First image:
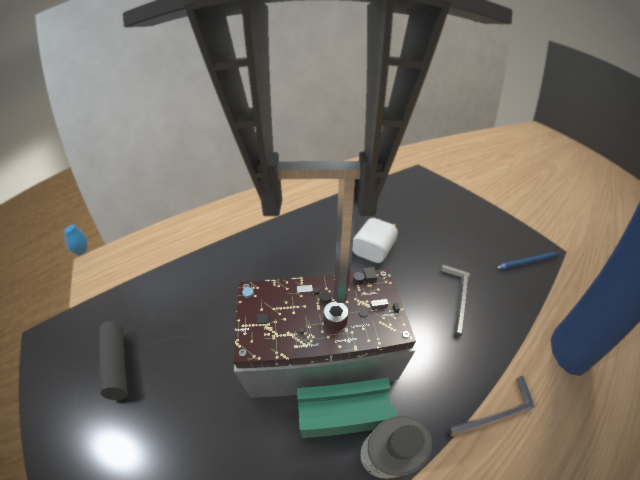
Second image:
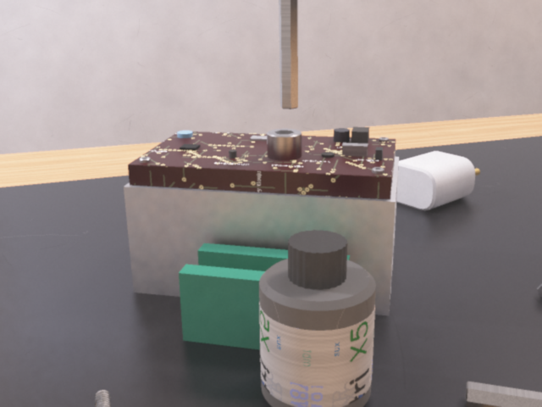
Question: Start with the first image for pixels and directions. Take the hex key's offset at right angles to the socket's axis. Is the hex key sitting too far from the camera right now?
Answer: Yes
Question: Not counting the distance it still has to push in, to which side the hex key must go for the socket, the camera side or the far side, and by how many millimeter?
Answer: To the camera side, 1.2 mm.
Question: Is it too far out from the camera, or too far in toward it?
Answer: Too far out from the camera, 1.2 mm.
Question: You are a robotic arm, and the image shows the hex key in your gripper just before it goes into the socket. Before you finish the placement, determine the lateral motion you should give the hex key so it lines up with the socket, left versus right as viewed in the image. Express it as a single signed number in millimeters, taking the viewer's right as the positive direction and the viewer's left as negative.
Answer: -1.8 mm
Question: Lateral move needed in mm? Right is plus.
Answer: -1.8 mm
